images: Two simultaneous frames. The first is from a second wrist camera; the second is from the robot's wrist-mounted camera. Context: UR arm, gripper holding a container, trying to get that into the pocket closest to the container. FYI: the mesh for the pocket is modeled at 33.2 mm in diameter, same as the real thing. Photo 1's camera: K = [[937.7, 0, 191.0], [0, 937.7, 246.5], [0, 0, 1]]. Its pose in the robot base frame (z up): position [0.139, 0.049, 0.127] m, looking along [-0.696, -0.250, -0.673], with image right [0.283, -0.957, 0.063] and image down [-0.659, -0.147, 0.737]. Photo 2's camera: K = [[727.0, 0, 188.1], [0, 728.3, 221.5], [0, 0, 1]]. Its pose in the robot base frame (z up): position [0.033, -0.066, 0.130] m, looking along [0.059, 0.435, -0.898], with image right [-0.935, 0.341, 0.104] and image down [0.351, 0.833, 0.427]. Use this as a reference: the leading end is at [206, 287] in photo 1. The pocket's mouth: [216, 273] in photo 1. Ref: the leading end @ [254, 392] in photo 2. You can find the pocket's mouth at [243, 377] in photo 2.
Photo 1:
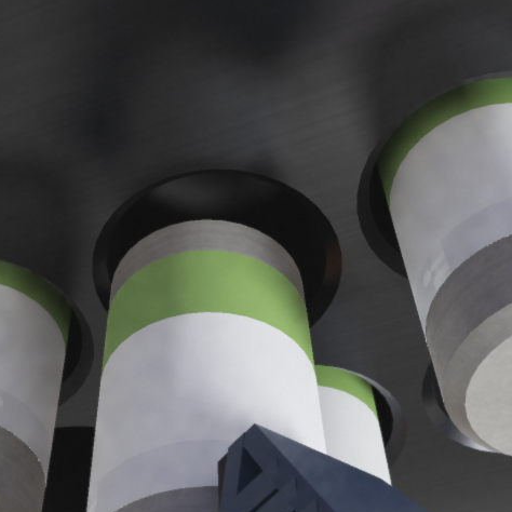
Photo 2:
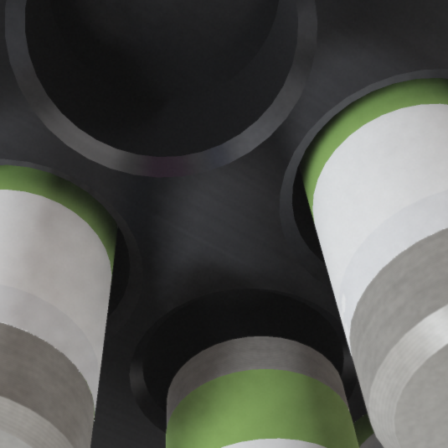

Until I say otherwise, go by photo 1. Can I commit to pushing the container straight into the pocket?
Yes. It's lined up and straight, so push it straight in.

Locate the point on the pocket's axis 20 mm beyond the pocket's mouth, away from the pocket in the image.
[220, 370]

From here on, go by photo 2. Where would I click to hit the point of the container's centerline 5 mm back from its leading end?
[256, 416]

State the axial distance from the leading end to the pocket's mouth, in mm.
2.4 mm

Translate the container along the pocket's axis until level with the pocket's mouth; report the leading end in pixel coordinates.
[252, 381]

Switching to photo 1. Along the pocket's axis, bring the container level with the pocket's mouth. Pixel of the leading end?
[206, 277]

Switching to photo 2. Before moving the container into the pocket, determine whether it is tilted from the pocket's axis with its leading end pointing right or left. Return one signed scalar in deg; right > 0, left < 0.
0
